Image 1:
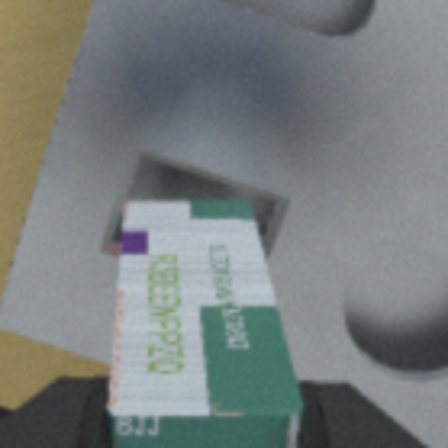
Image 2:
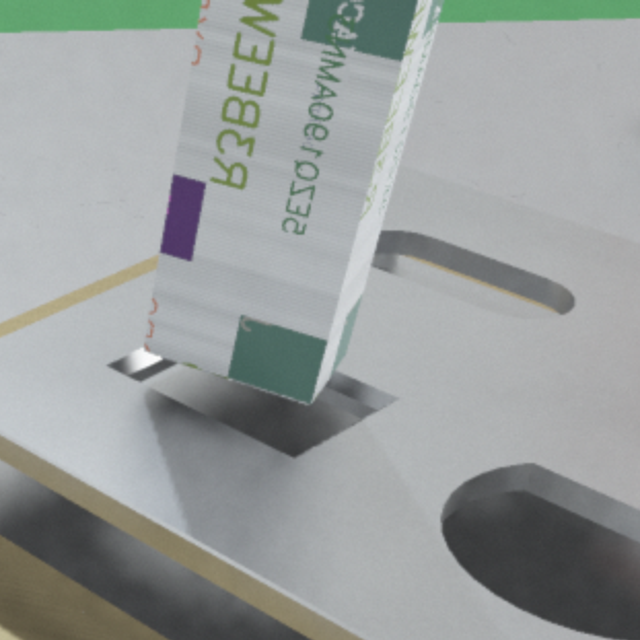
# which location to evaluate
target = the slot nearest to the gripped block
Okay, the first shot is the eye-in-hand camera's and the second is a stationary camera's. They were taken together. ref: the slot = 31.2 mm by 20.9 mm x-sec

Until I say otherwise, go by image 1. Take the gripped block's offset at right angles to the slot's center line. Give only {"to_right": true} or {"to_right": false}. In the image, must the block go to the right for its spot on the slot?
{"to_right": true}

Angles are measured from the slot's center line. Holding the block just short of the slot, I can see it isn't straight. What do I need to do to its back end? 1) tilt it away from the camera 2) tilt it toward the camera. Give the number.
2

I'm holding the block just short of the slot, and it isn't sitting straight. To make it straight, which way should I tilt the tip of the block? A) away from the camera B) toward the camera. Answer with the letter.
A

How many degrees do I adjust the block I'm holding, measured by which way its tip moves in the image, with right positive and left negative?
3°

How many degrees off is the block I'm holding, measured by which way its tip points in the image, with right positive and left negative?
-3°

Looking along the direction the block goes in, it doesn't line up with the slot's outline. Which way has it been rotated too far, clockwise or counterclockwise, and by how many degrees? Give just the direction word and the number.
counterclockwise 18
